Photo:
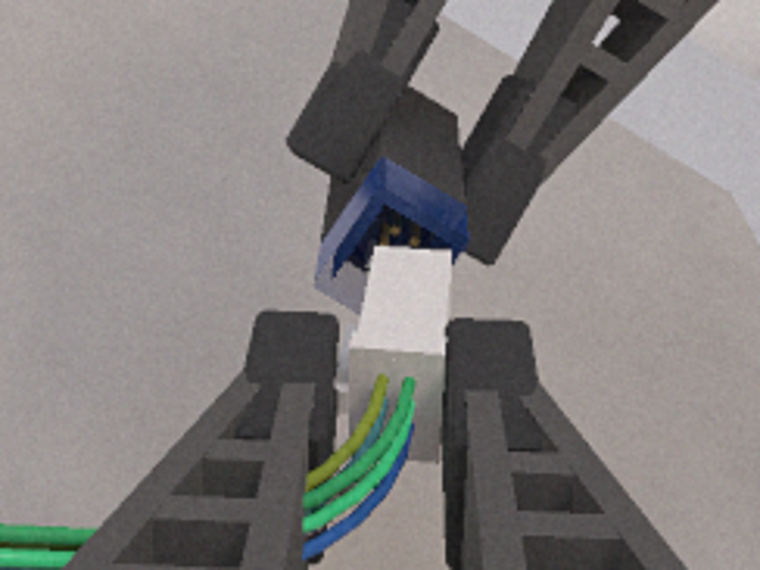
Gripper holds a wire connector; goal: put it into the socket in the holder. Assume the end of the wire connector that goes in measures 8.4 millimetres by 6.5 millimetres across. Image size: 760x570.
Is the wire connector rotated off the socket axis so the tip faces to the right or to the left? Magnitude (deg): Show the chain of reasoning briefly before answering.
Tip at (412, 289)
10 mm back along its center line: (402, 358)
If it were straight, that would be at (412, 346)
The difference has a component of 9.6 px to the left
At about 12.77 px/mm, that's 9.6 / 12.77 = 0.8 mm
Its tail end leans asin(0.8 / 10) = 5° that way, so its tip points to the right
=> 5° right

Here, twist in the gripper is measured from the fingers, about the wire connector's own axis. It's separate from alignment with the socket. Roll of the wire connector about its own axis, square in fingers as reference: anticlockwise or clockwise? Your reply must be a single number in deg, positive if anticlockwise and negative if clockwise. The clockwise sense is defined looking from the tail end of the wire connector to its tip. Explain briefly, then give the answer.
Across its tip, its midline runs from (374, 286) to (450, 292)
Square in the fingers, that would run from (374, 286) to (450, 292)
So it's rolled about 0°
=> 0

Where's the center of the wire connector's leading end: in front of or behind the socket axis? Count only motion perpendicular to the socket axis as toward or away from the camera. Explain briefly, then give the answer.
Tip at (412, 289), socket at (390, 263)
Gap along the axis ≈ 2.7 mm
Pushed straight in, it lands at (412, 275)
Its miss has a component of 11.6 px away from the viewer
Scale that way ≈ 10.53 px/mm
Offset = 11.6 / 10.53 = 1.1 mm
=> Behind

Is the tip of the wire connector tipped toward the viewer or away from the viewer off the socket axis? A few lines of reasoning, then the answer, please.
Tip at (412, 289)
10 mm back along its center line: (402, 358)
If it were straight, that would be at (412, 346)
The difference has a component of 13.6 px away from the viewer
At about 11.45 px/mm, that's 13.6 / 11.45 = 1.2 mm
Its tail end leans asin(1.2 / 10) = 7° that way, so its tip points toward the viewer
=> Toward

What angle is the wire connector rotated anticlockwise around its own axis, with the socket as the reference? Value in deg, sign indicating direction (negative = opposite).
31

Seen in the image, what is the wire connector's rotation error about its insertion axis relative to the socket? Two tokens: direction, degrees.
anticlockwise 31
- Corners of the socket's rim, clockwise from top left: (384, 204), (451, 244), (396, 321), (330, 282)
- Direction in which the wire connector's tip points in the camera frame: [0.12, -0.40, 0.91]
